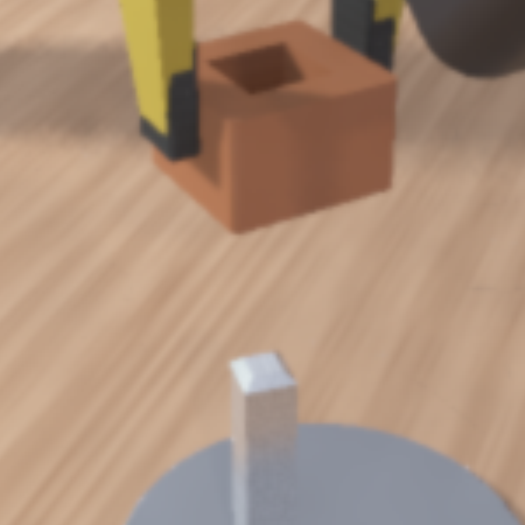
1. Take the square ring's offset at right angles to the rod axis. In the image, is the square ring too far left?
No
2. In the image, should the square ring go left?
Yes
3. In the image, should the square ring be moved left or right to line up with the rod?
Left
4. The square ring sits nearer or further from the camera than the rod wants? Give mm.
Further, 6.0 mm.
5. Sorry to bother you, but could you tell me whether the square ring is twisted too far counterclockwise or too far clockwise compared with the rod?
Counterclockwise
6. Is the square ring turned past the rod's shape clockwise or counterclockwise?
counterclockwise
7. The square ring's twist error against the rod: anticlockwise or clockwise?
The twist error is anticlockwise.
